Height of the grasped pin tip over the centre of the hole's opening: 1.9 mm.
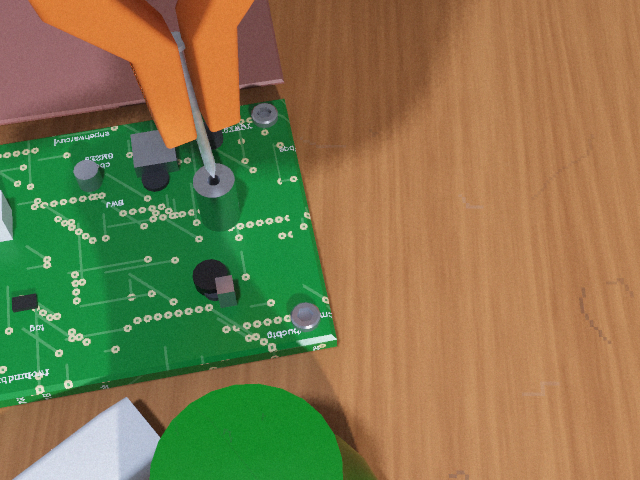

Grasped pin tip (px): (213, 177)
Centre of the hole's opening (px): (213, 180)
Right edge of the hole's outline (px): (220, 179)
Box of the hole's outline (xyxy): [207, 174, 220, 185]
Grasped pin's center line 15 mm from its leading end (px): (198, 125)
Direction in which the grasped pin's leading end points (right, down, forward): [0.12, 0.63, 0.77]
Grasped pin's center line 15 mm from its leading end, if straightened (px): (204, 132)
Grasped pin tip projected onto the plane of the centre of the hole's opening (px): (214, 182)
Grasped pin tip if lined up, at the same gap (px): (212, 175)

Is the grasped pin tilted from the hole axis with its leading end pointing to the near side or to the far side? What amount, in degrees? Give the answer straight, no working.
9° to the near side

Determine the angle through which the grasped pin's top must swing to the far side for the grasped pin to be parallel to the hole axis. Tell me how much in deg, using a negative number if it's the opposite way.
-9

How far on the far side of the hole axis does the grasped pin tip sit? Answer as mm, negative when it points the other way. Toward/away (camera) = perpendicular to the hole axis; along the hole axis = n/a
-0.6

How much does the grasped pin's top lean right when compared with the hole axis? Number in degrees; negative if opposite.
-4
